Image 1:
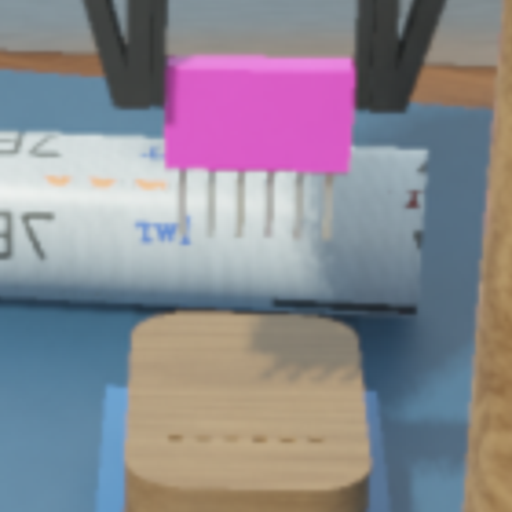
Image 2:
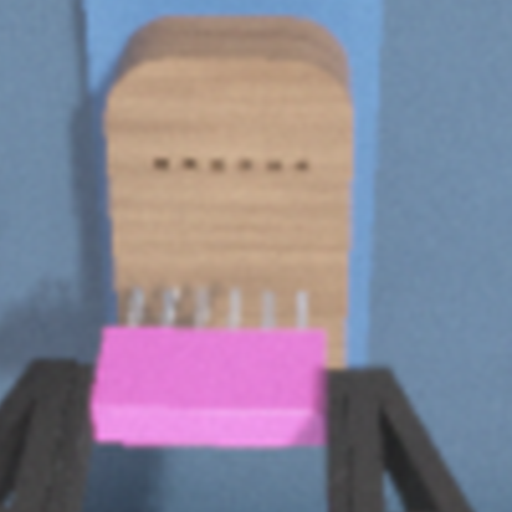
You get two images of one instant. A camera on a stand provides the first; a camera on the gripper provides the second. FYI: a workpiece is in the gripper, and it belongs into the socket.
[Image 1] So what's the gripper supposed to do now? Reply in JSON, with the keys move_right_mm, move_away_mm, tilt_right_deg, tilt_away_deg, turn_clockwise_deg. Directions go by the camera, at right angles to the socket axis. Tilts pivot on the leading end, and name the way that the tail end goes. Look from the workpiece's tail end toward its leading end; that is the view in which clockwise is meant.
{"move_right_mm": -0.1, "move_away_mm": -0.1, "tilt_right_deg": 0, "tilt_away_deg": -1, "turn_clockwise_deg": 0}
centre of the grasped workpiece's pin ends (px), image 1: (253, 236)
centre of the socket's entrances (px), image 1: (245, 438)
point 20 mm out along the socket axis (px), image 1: (251, 289)
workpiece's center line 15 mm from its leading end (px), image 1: (258, 116)
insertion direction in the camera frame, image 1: [0.00, 0.88, 0.47]
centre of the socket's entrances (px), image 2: (230, 166)
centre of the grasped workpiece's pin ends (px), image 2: (219, 293)
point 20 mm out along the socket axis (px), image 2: (223, 257)
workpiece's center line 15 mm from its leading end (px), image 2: (212, 384)
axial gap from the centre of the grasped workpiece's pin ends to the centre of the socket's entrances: 27 mm
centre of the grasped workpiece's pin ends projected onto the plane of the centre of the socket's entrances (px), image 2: (230, 166)
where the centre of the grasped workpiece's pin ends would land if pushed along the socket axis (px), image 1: (246, 438)
